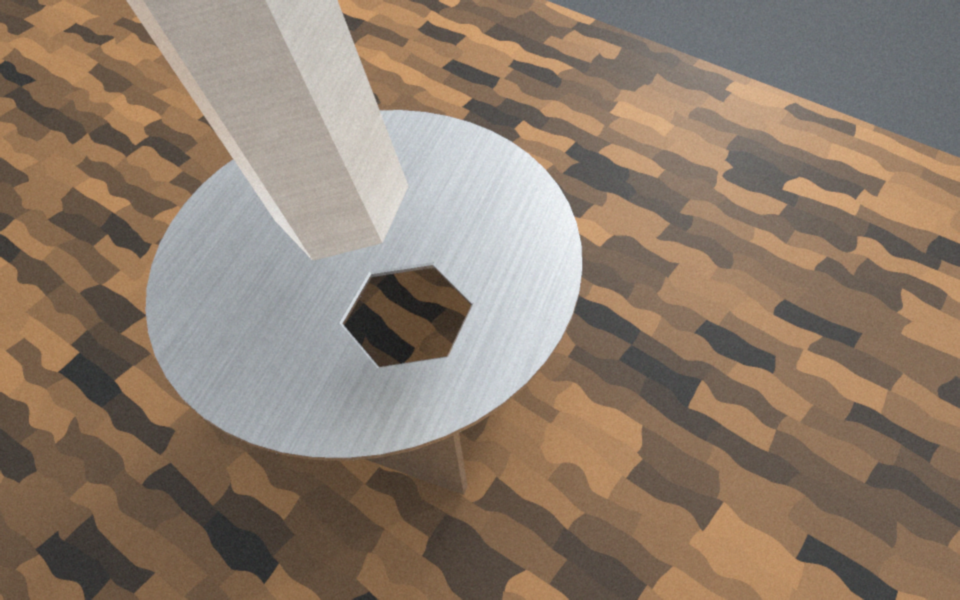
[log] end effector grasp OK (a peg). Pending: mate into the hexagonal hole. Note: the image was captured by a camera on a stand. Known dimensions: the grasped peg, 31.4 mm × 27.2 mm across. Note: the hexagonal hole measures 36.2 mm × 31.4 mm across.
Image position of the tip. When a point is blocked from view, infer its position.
(342, 204)

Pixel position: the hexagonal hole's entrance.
(407, 312)

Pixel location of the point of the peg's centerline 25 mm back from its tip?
(303, 130)

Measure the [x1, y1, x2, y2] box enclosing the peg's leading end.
[282, 155, 403, 257]

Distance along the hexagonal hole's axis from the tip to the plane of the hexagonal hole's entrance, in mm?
45.6 mm

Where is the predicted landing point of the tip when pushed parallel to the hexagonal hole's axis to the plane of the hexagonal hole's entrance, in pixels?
(374, 316)

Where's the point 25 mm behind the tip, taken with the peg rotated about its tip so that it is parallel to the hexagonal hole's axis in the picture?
(317, 120)

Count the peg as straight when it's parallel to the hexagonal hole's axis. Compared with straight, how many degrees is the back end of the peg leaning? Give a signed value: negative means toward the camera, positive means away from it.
-4°

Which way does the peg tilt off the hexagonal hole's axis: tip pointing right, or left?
right

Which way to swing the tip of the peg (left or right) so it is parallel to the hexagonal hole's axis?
left

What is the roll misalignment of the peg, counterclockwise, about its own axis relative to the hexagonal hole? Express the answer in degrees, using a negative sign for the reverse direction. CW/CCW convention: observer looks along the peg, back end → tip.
2

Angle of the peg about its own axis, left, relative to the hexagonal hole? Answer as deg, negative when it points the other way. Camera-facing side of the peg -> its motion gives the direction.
-2
